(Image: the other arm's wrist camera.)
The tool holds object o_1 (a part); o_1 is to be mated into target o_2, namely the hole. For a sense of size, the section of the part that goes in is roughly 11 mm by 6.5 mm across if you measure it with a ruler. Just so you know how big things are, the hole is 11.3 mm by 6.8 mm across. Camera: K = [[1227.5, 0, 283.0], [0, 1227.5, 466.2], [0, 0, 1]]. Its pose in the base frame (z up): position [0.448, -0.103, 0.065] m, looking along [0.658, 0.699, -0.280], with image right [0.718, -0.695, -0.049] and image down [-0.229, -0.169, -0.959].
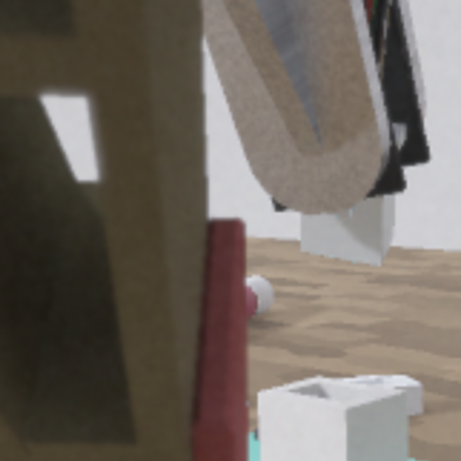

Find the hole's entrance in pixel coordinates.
(331, 391)
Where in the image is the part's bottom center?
(347, 246)
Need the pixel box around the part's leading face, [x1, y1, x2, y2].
[300, 225, 393, 267]
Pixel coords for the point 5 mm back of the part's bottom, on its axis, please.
(347, 215)
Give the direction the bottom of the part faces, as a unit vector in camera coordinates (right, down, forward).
[0.03, 0.68, 0.73]
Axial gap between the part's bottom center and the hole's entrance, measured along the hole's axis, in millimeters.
19.1 mm
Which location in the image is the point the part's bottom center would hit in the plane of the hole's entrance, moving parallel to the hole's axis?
(352, 385)
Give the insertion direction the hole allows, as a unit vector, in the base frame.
[0.00, 0.00, -1.00]
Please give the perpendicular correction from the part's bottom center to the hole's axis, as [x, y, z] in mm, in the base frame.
[-4.4, -0.2, 0.0]
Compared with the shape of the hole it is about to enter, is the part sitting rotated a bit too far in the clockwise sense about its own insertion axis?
No
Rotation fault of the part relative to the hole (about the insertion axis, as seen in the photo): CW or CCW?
CCW
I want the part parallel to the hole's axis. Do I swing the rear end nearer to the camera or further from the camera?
Further
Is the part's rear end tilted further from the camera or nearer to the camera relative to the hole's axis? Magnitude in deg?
Nearer, 31 deg
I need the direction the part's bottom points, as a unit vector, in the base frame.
[0.34, 0.38, -0.86]
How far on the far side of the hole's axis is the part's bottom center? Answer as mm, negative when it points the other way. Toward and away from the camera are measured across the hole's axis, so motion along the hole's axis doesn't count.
3.3
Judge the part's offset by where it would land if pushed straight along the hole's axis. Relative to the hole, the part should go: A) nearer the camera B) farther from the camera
A
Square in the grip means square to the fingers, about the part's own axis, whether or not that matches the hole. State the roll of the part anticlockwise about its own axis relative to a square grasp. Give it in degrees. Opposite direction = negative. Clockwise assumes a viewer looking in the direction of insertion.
3
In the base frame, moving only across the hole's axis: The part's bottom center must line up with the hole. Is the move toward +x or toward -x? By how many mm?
-x, 4.4 mm
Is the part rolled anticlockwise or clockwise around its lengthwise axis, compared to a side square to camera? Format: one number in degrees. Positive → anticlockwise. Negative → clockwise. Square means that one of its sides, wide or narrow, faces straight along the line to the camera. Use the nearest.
-17
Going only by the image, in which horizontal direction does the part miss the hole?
Rightward
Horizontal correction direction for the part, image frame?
left
